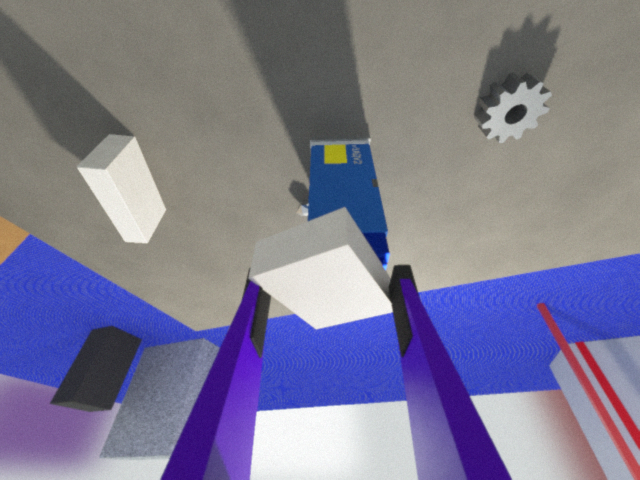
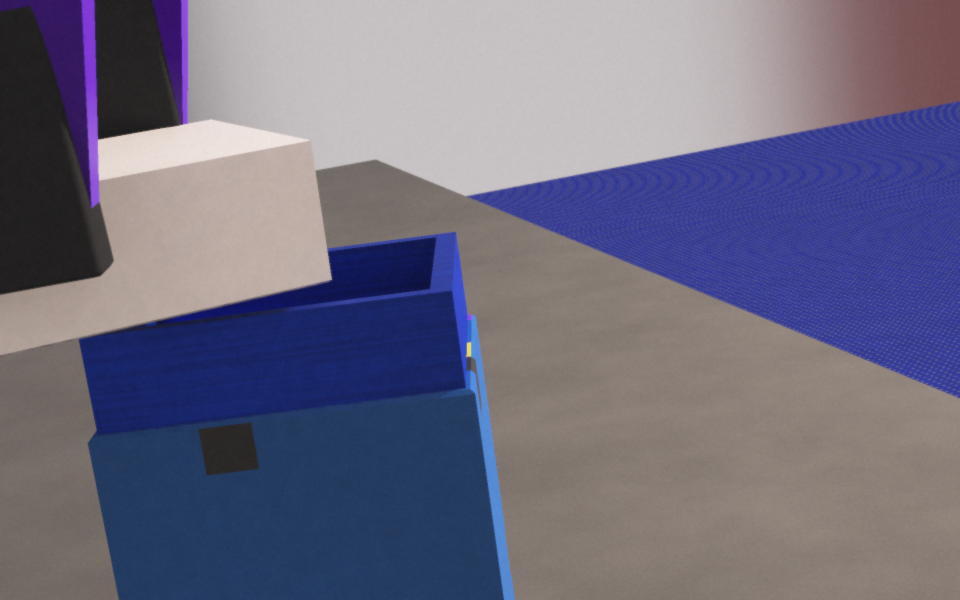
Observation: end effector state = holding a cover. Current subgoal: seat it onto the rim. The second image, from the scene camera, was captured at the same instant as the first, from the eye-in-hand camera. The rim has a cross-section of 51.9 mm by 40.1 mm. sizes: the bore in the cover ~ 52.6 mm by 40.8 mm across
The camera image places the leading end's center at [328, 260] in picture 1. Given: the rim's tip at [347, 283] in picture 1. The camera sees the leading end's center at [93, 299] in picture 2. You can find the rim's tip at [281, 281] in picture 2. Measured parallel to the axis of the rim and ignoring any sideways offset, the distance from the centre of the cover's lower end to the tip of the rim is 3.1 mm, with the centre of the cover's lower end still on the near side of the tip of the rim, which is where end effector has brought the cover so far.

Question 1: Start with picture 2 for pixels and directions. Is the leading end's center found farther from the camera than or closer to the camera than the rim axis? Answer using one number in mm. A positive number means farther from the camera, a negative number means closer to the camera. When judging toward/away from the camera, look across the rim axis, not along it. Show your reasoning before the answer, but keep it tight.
Picture 2: leading end at [93, 299], rim at [281, 281]
Picture 1: leading end at [328, 260], rim at [347, 283]
Let g be the gap along the axis, d the offset away from picture 2's camera, and s the offset to the right in picture 2
s ≈ -27.0 mm
In picture 2 it looks 1.6 mm out along the axis: 0.98 g + 0.21 d + 0.01 s = 1.6
In picture 1 it looks -8.5 mm across the axis (right is positive): 0.99 d + 0.13 s = -8.5
Solving: g = 3.0 mm, d = -5.0 mm
Final answer: -5.0
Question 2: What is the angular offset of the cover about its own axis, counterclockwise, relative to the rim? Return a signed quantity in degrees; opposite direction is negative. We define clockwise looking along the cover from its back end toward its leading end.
27
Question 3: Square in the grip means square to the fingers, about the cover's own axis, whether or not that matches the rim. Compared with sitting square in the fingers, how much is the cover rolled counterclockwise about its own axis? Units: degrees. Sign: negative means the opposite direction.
27
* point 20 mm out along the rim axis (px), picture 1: [349, 315]
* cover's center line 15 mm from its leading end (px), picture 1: [328, 286]
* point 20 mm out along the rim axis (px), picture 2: [259, 148]
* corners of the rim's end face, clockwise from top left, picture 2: [136, 273], [456, 231], [452, 290], [78, 338]
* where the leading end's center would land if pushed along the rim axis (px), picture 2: [97, 320]
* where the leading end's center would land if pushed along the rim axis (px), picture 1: [328, 255]
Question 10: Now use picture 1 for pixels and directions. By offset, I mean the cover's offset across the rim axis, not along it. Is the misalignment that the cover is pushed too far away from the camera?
No
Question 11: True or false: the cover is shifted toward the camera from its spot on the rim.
True
